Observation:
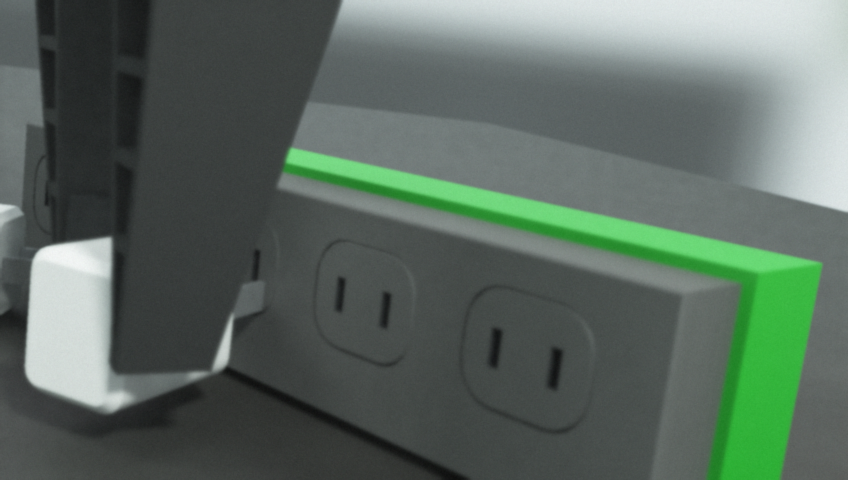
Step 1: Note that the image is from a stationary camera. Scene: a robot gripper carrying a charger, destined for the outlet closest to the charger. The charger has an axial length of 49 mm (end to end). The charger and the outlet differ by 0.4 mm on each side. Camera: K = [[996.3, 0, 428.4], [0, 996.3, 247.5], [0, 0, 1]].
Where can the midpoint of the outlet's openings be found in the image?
x=237, y=259
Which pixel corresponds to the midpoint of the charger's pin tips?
x=237, y=288
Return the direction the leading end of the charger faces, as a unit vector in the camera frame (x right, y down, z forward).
[0.42, -0.12, 0.90]
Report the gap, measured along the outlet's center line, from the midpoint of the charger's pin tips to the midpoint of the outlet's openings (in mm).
2
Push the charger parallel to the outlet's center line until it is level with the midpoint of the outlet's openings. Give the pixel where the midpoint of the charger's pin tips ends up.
x=245, y=288
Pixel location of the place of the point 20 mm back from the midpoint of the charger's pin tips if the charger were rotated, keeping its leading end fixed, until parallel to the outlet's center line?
x=158, y=295
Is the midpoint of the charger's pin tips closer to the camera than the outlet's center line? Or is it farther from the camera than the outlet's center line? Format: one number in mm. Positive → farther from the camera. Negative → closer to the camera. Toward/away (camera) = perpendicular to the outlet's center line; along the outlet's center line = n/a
-2
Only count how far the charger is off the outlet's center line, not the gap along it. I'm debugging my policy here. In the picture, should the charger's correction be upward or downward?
Upward
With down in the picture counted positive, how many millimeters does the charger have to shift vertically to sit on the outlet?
-6 mm
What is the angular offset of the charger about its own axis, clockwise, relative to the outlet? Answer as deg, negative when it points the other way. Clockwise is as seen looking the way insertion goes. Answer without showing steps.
+1
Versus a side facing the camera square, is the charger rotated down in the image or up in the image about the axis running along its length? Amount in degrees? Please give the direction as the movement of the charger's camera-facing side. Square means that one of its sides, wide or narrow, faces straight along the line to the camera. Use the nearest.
25° down
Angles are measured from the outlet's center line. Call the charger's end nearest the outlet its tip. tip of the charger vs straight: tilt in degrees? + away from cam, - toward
+16°
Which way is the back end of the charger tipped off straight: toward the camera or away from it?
The back end is tipped toward the camera.
